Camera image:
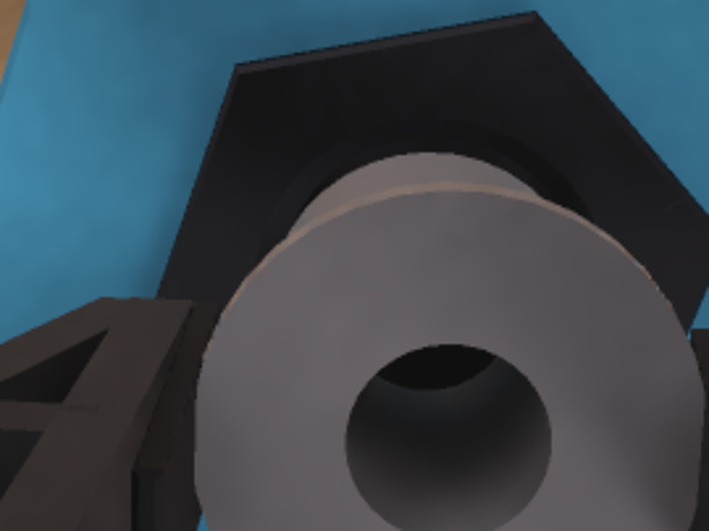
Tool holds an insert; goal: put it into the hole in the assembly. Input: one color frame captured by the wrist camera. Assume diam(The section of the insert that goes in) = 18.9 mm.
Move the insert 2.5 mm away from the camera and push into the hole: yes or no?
No. Swing the insert's tail end 4° left and 4° away from the camera, pivoting on its leading end. Then make that move, and guide it straight in.
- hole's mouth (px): (429, 290)
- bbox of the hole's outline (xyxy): [279, 144, 582, 432]
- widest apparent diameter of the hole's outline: 303 px
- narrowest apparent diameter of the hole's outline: 286 px
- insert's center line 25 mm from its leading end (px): (447, 438)
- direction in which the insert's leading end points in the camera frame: [0.04, -0.25, 0.97]
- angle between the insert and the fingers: 5°
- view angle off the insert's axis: 15°
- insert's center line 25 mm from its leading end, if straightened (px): (414, 465)
